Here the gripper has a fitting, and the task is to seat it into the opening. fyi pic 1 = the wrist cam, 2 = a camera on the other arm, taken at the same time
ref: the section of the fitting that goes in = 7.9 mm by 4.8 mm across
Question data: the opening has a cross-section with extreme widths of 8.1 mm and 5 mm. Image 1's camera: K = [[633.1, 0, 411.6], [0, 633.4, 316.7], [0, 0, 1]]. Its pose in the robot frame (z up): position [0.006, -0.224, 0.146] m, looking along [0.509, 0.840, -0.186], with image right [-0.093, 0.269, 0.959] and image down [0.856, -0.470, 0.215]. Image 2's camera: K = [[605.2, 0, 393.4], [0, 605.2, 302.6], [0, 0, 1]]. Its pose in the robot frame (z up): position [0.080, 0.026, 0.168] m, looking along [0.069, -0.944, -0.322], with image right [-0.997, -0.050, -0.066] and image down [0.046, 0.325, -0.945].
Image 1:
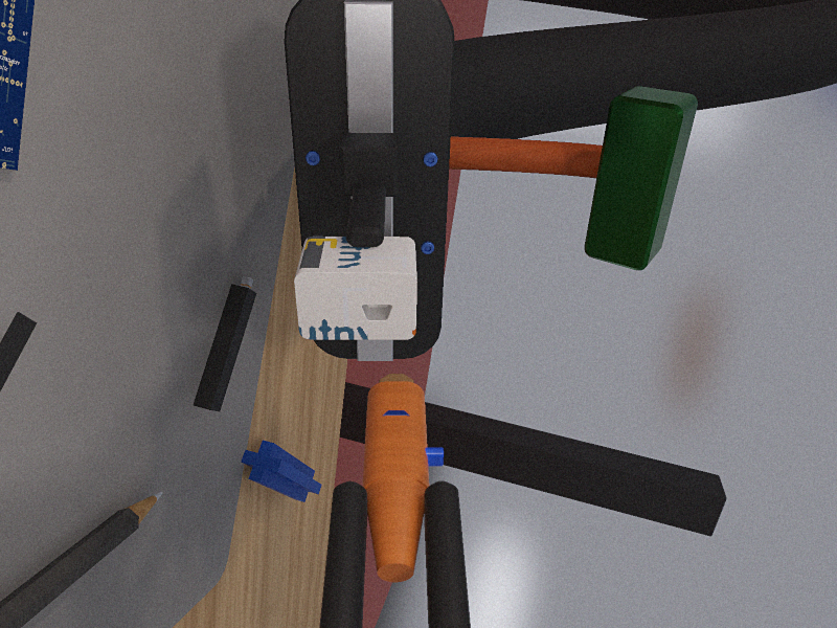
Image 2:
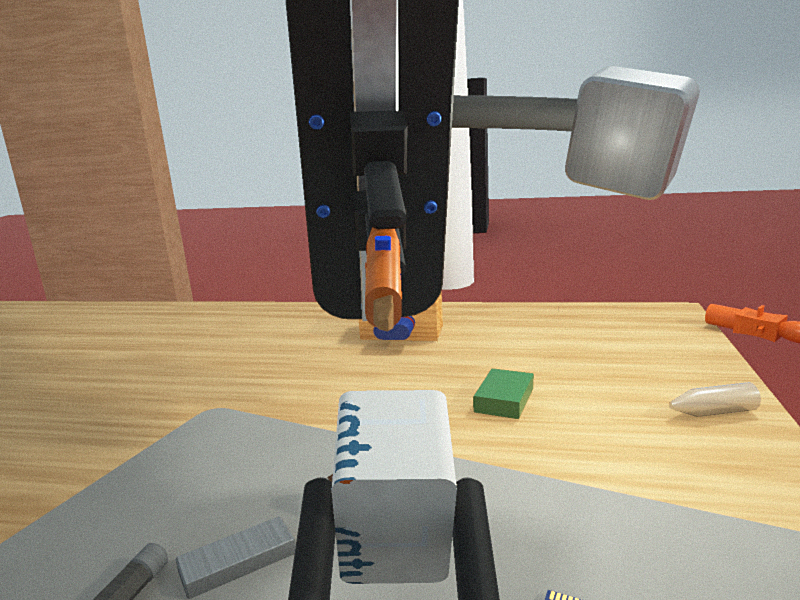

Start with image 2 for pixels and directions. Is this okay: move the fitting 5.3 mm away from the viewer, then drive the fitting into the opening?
Yes. It's already straight, so go ahead.

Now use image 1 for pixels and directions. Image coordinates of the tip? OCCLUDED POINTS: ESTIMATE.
(396, 377)

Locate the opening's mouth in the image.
(377, 312)

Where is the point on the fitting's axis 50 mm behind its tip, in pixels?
(395, 566)

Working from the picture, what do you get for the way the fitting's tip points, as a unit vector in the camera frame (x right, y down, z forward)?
[-0.02, -0.55, 0.84]

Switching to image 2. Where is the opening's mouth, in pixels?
(384, 427)

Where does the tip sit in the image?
(383, 325)

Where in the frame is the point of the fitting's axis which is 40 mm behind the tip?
(383, 240)

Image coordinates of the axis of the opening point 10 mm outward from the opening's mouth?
(384, 393)

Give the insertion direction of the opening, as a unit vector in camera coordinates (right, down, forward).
[0.01, 0.58, -0.81]

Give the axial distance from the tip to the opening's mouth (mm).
27.5 mm

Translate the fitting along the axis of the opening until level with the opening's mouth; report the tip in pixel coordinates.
(383, 409)

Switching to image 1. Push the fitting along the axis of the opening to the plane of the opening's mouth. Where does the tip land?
(396, 313)

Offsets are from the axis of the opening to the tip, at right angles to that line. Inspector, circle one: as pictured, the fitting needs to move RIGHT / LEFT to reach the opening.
Left

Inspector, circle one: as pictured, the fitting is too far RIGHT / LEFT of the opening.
Right
